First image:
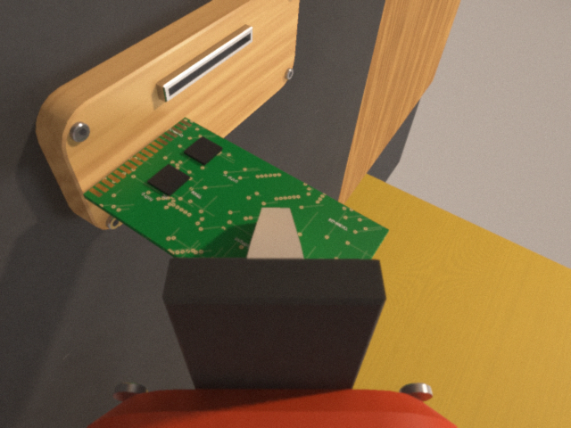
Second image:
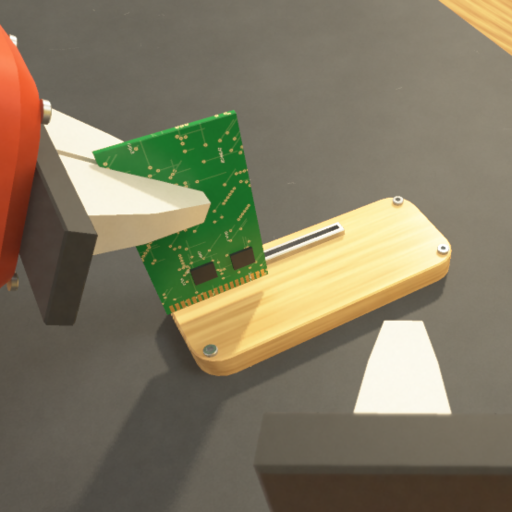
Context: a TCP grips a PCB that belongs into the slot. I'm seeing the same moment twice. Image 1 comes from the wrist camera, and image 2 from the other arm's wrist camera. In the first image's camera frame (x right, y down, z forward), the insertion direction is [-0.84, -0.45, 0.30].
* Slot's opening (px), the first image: (213, 62)
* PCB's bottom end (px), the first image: (138, 153)
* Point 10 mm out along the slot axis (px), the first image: (239, 73)
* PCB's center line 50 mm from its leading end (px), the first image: (290, 245)
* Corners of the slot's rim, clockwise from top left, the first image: (168, 88), (250, 32), (250, 39), (169, 96)
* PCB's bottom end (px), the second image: (218, 292)
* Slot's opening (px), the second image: (294, 243)
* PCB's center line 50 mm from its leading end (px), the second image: (183, 184)
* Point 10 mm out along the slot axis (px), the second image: (291, 223)
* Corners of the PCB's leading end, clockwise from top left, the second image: (166, 312), (266, 271), (268, 274), (167, 315)
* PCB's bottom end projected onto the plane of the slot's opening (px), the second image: (219, 295)
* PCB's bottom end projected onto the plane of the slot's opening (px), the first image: (135, 152)
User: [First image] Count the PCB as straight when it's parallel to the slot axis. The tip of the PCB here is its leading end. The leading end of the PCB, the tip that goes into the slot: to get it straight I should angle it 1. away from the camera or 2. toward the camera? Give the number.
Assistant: 1
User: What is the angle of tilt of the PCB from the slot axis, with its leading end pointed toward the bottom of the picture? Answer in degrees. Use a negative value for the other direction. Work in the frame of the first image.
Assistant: -2
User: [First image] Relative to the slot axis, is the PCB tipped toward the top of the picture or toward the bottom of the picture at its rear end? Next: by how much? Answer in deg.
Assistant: Down, 2 deg
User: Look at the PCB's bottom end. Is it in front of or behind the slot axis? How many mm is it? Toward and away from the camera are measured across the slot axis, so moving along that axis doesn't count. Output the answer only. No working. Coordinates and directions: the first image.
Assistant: In front, 16.4 mm
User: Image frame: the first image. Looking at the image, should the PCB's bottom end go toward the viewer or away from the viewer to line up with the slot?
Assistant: Away
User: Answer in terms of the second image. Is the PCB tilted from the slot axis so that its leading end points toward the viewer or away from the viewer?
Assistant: Away
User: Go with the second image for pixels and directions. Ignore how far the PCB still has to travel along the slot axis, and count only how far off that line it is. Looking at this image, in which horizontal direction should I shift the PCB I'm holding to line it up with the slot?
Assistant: To the right.
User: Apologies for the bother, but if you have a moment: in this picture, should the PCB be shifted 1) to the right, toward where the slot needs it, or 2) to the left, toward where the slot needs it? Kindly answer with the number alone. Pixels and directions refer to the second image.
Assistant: 1
